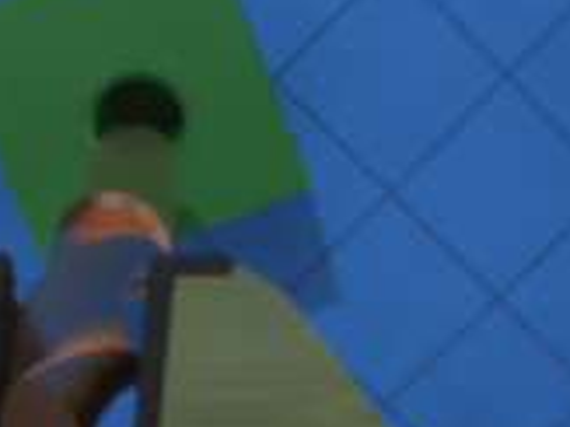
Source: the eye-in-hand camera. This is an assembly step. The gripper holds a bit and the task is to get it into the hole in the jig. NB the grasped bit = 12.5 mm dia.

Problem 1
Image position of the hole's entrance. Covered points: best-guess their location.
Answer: (138, 125)

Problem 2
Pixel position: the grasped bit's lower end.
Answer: (134, 168)

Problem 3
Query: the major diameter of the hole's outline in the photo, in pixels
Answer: 92

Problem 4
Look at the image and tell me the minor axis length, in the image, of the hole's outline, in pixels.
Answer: 89

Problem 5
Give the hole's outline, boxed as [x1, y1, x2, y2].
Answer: [92, 79, 184, 169]

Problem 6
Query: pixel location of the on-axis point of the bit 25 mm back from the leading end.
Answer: (120, 213)

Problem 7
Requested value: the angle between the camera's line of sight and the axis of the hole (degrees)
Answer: 13

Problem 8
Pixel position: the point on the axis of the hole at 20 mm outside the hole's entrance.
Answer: (129, 157)

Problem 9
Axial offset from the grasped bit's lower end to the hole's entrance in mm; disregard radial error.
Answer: Can't tell exactly when looking along the axis: about 9 to 28 mm. A look from the side would settle it.

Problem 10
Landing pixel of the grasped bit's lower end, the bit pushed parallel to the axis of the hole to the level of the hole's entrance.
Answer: (139, 149)

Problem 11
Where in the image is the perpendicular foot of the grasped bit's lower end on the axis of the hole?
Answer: (133, 142)

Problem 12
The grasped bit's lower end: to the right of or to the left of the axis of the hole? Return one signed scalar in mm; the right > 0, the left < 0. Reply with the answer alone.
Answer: 0

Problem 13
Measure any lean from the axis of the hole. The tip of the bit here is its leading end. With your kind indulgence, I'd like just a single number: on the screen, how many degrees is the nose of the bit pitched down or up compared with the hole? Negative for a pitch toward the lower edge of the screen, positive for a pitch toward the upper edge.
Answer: -2°

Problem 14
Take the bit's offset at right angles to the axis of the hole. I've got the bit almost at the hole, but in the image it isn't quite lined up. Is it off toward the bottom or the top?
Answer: bottom

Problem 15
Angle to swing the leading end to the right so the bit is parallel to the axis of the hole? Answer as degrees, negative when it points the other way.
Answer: 0
